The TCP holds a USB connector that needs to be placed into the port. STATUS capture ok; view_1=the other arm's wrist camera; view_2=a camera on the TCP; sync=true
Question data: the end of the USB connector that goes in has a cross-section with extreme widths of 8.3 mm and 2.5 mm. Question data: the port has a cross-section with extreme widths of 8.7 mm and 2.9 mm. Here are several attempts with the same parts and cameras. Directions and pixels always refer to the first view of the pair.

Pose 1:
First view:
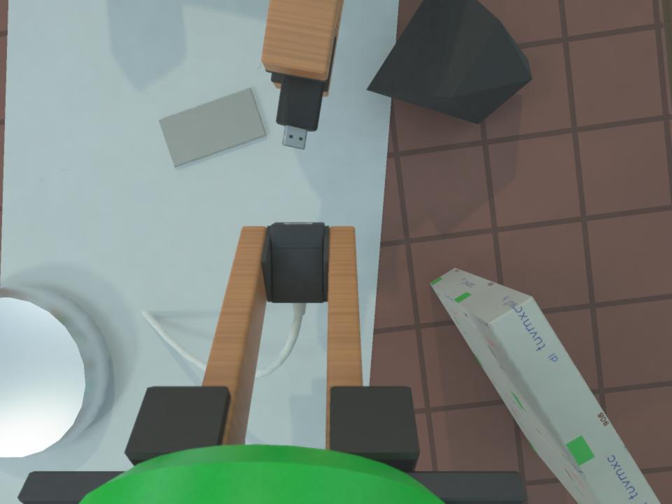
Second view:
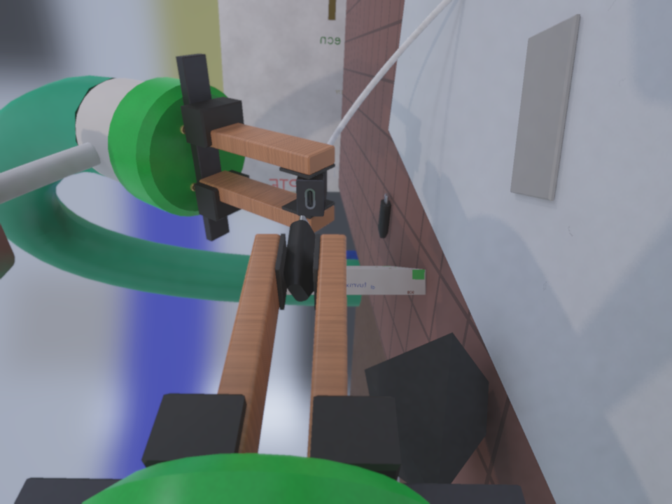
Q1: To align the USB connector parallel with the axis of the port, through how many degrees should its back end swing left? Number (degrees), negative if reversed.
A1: 9.8
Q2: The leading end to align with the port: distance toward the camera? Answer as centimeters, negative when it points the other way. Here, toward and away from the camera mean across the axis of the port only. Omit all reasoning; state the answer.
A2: 0.07
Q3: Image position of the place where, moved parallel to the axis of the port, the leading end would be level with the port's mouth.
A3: (294, 223)

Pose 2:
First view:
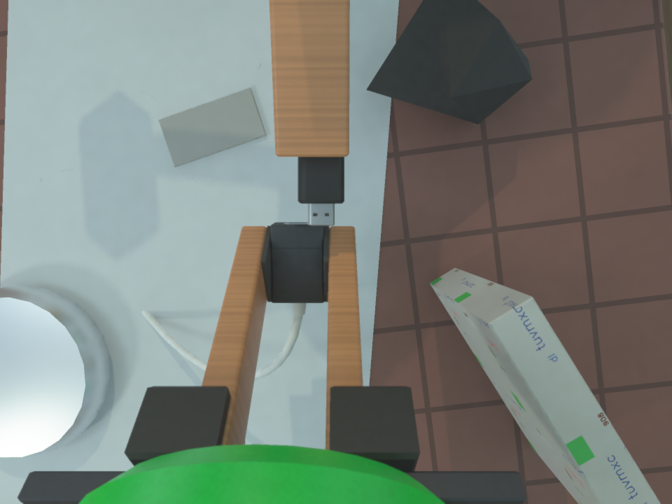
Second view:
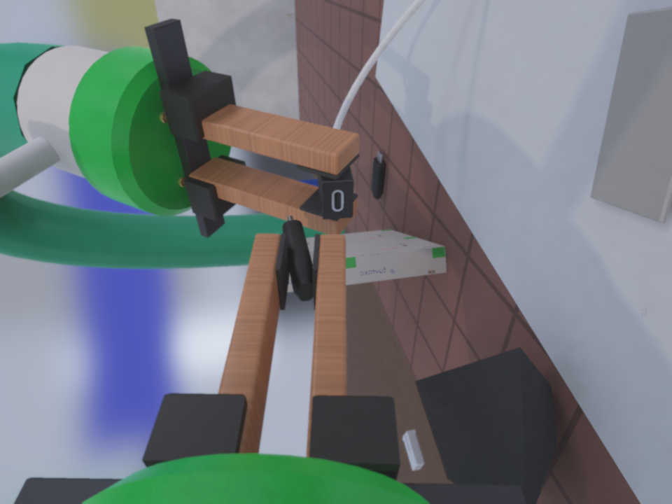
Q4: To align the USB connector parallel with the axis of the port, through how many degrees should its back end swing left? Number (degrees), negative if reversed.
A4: 0.5
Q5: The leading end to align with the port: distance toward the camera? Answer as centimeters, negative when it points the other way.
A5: -2.04
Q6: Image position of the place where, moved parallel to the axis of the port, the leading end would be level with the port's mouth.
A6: (321, 229)
